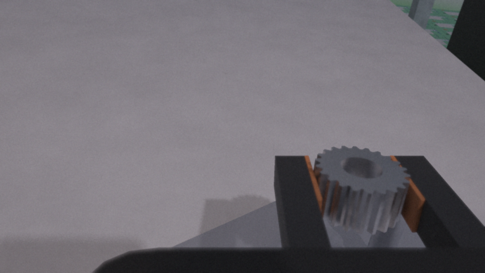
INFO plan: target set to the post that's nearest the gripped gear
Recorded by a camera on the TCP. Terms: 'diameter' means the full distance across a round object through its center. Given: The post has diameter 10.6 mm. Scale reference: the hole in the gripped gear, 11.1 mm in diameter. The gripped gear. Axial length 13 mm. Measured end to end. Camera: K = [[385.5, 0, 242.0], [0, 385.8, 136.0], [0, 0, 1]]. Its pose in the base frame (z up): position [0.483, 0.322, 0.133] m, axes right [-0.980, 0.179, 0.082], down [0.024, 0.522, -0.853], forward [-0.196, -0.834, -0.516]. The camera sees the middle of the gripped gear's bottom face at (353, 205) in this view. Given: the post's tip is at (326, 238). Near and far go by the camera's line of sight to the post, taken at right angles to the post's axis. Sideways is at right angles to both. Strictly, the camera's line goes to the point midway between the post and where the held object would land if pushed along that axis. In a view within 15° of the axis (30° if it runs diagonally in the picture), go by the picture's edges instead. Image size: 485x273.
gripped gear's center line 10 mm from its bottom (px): (359, 175)
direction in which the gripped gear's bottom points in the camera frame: [-0.06, 0.89, 0.44]
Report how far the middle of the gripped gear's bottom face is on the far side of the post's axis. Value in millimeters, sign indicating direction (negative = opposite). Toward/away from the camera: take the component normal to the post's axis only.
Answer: -0.3
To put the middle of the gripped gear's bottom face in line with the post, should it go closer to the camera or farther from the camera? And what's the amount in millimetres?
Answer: farther, 0.3 mm
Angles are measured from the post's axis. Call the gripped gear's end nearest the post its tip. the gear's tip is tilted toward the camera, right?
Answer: yes
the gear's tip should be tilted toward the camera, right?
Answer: no
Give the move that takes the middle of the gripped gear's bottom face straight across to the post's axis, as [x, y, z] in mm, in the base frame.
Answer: [3.8, -2.9, 0.0]
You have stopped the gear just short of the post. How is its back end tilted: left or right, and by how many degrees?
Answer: Left, 3°
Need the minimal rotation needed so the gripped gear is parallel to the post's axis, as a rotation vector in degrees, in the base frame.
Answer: [-5, -1, 0]
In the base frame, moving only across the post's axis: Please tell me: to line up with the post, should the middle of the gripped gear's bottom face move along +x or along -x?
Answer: +x
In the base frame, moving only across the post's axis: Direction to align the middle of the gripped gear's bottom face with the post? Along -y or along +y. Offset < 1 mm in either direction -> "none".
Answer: -y
